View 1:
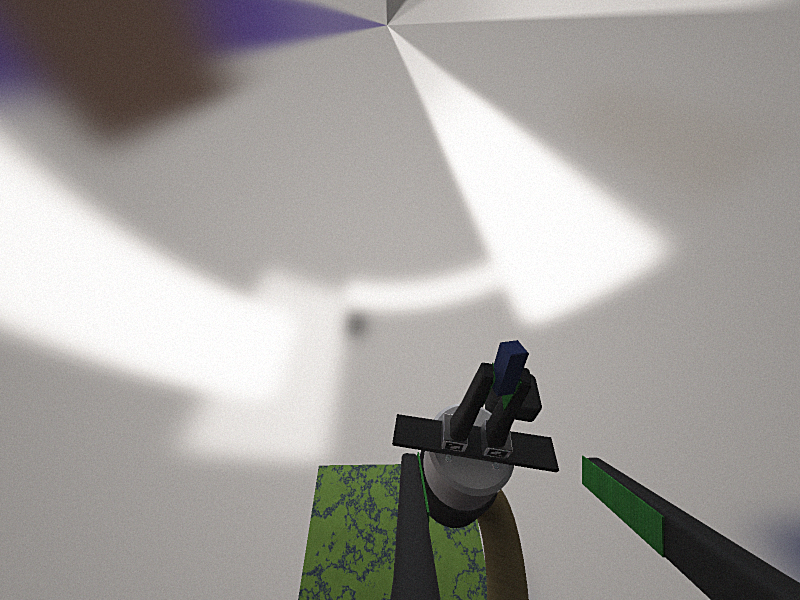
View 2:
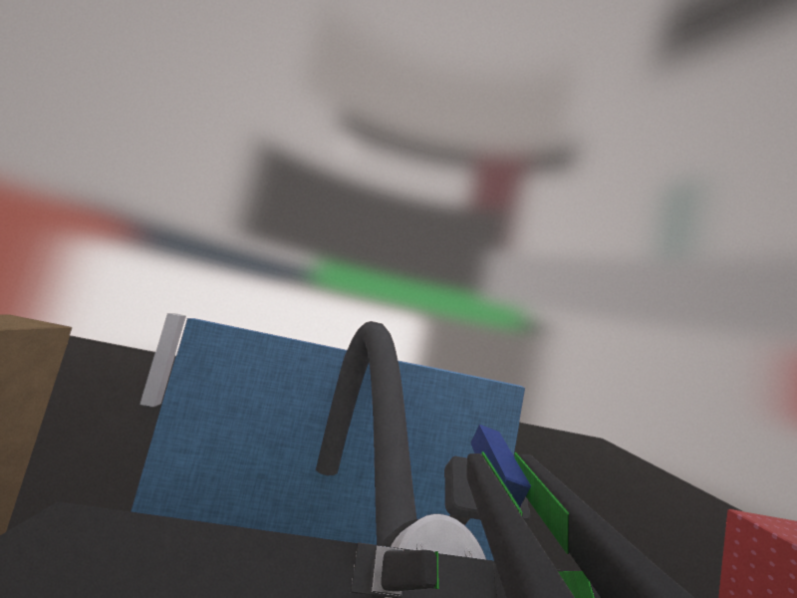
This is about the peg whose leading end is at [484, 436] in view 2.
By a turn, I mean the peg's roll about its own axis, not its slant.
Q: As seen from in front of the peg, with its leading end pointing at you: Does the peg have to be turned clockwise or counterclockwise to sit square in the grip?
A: clockwise

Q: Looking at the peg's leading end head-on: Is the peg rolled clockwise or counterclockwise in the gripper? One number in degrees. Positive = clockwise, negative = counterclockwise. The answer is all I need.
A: -20
